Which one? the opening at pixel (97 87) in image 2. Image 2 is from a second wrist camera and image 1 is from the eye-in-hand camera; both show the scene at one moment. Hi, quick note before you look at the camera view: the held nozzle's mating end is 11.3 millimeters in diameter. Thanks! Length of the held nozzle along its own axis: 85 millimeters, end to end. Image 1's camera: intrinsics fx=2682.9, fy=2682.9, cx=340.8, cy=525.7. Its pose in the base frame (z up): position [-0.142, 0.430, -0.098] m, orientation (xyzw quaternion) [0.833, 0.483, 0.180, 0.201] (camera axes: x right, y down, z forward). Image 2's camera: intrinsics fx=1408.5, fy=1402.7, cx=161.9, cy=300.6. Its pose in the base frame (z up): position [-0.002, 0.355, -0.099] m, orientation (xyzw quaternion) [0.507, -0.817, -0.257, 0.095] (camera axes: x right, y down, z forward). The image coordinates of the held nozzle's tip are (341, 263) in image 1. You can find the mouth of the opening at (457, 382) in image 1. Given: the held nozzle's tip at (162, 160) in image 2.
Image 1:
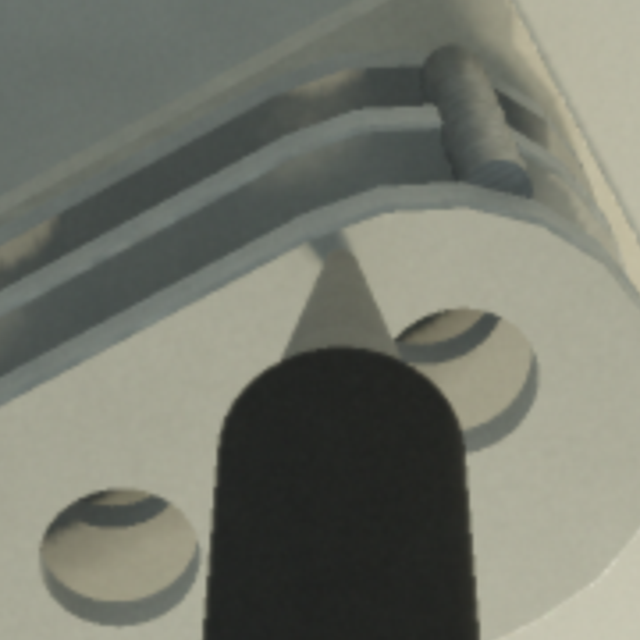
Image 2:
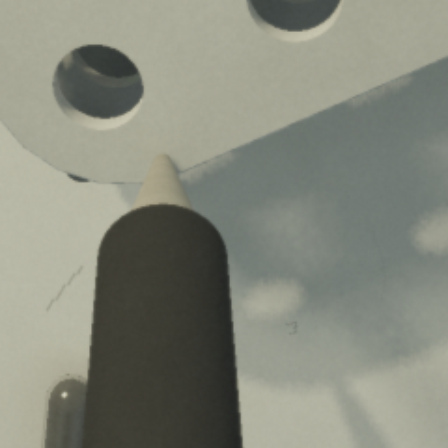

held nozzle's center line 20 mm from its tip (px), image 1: (341, 402)
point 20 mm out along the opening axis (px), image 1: (501, 525)
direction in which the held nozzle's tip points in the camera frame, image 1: [0.00, -0.52, 0.86]
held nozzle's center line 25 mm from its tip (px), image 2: (162, 253)
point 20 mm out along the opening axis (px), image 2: (73, 154)
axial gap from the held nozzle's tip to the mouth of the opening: 0 mm
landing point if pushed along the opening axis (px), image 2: (162, 160)
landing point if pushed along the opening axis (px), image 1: (340, 262)
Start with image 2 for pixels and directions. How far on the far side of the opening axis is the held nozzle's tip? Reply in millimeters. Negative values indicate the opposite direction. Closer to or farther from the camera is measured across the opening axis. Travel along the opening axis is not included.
7
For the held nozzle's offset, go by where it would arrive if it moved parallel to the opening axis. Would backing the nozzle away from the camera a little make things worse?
Yes
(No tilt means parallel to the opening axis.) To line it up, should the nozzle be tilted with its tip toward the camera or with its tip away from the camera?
Tilt it 2° with its tip toward the camera.
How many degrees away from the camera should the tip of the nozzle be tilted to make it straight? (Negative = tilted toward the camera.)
-2°
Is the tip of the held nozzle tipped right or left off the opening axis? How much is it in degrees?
6° left
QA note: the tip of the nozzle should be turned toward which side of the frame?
Right
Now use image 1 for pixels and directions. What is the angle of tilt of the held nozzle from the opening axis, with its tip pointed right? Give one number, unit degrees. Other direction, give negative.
6
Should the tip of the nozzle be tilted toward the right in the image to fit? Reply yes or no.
no
